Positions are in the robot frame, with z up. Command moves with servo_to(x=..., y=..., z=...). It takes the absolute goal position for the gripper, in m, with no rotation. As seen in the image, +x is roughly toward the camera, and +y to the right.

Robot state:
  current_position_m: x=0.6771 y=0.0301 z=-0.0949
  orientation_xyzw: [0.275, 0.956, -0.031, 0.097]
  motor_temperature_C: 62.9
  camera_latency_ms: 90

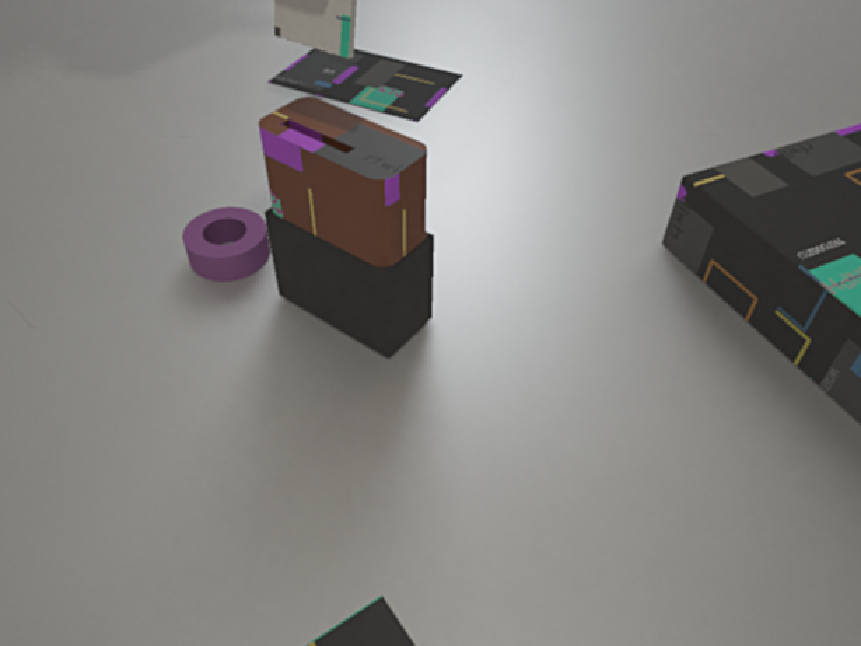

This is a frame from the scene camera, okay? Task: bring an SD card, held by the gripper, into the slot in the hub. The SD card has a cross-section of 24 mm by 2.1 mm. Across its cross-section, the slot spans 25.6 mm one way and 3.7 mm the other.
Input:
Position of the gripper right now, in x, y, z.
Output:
x=0.6771 y=0.0301 z=-0.0949
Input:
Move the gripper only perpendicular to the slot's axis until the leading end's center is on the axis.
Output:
servo_to(x=0.6785, y=0.0289, z=-0.0949)
